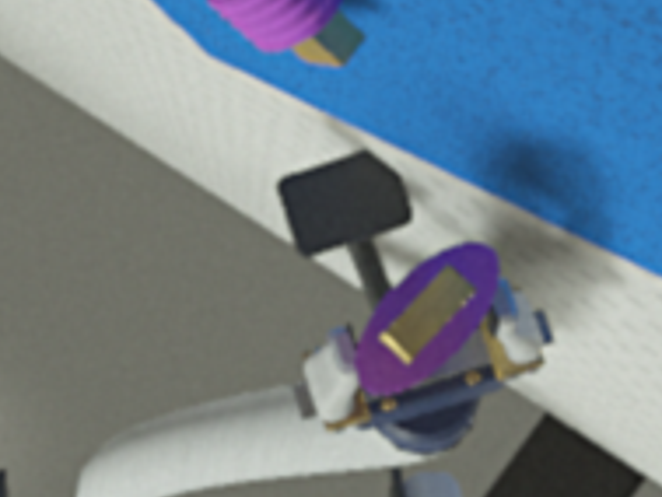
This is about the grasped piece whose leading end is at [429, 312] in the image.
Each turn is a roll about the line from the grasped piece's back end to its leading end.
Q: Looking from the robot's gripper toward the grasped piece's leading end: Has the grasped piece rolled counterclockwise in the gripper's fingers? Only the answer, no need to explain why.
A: No

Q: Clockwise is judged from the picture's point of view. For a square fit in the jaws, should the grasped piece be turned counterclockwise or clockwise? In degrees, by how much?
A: Clockwise, 30 deg

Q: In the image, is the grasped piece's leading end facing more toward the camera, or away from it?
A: Toward

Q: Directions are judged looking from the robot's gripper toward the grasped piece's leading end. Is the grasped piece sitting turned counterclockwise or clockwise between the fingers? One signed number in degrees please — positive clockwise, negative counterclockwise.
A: +30

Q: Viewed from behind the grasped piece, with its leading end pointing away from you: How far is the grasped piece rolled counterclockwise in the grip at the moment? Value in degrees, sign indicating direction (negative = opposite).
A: -30
